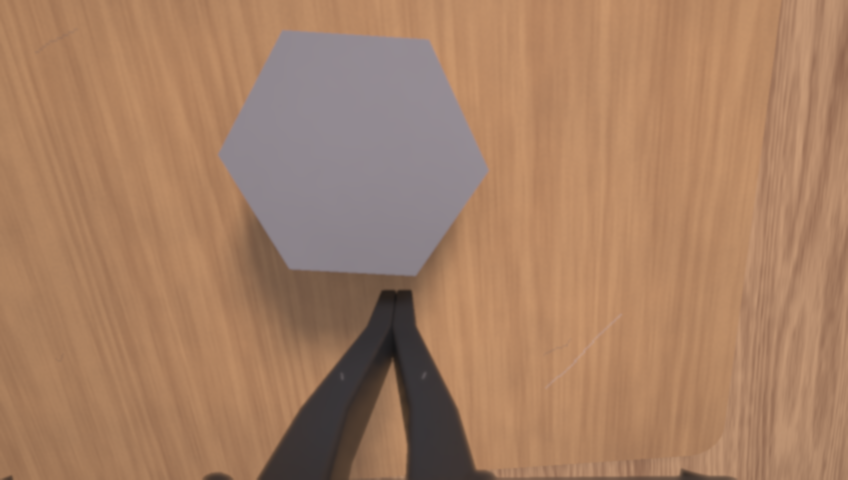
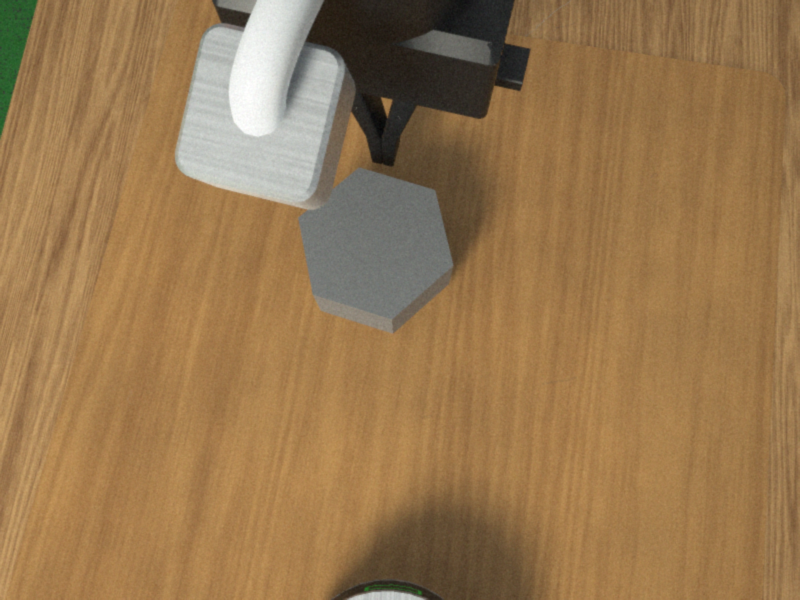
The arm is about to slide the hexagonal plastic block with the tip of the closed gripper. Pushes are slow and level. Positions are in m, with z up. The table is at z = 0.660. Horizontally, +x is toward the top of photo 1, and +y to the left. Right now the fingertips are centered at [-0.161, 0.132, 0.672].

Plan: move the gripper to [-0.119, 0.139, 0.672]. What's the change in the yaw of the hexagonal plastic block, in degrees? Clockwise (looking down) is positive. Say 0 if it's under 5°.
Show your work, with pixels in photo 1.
The push goes from [397, 306] to [373, 191].
In photo 1, it goes mostly up.
The center of mass is at [362, 156].
The push's line passes through the center of mass.
Pushing up, through the center of mass, slides it with almost no turn.
Answer: 0

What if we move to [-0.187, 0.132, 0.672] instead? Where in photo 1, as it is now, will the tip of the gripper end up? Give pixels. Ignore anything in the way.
[398, 368]
